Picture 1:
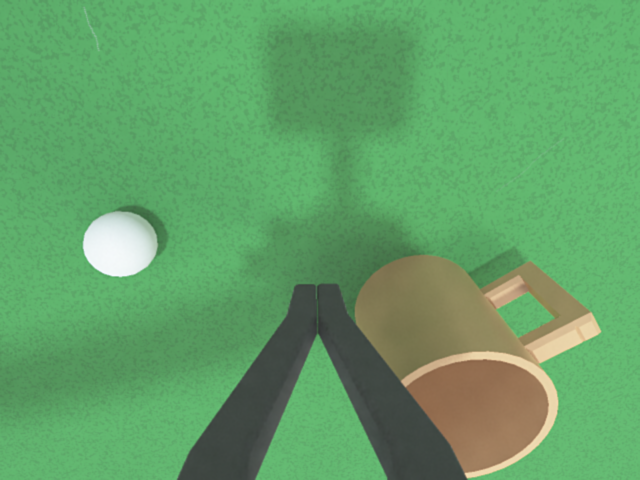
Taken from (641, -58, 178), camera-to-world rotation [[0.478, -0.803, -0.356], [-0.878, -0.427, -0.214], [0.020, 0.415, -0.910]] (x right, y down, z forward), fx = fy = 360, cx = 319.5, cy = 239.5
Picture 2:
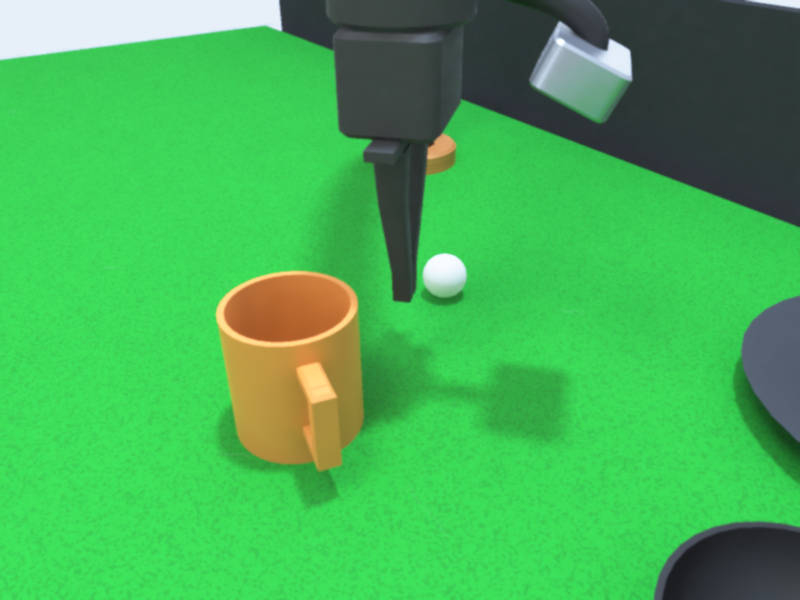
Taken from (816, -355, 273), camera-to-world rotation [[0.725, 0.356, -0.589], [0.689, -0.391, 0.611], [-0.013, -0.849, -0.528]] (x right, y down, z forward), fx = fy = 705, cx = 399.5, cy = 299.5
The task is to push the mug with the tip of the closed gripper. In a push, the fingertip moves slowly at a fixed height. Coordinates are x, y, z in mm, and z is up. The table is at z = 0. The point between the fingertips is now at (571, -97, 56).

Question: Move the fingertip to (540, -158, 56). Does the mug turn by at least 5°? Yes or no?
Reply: Yes
